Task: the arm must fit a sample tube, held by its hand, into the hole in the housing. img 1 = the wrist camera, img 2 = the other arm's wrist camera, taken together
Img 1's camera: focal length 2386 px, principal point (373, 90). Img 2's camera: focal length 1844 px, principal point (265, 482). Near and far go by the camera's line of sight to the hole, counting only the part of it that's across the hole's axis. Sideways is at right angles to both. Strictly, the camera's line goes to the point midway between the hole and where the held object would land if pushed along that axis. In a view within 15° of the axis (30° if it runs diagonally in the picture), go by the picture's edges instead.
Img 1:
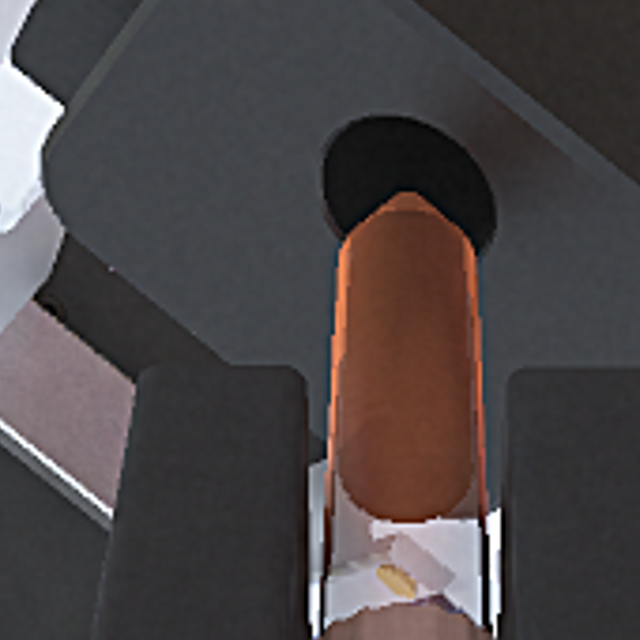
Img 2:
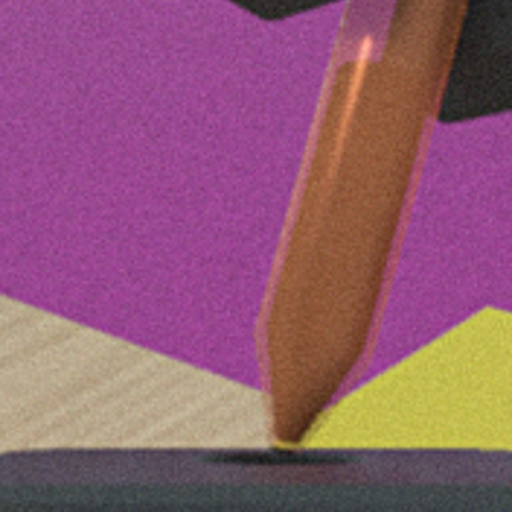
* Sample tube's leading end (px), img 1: (407, 205)
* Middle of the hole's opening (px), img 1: (404, 199)
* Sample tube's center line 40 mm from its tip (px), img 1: (405, 569)
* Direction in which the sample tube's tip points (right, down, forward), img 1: [0.02, -0.46, 0.89]
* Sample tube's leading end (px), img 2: (284, 450)
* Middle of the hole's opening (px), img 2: (278, 458)
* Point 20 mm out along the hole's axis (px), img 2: (278, 195)
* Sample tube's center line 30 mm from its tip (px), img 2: (382, 92)
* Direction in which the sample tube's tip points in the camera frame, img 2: [-0.26, 0.95, -0.16]
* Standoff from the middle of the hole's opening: 0.6 mm
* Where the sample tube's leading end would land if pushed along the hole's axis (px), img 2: (284, 458)
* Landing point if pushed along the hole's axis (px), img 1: (410, 201)
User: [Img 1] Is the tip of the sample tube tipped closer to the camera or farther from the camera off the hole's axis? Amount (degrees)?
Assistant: Farther, 13 deg
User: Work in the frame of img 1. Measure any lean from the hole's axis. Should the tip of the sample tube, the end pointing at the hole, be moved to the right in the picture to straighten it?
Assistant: Yes
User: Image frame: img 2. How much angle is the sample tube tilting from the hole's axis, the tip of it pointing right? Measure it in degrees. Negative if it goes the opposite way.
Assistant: -15
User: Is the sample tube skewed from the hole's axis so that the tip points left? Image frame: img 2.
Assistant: Yes
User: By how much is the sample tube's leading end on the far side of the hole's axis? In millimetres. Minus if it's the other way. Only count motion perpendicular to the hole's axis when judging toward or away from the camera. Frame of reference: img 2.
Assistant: 0.2
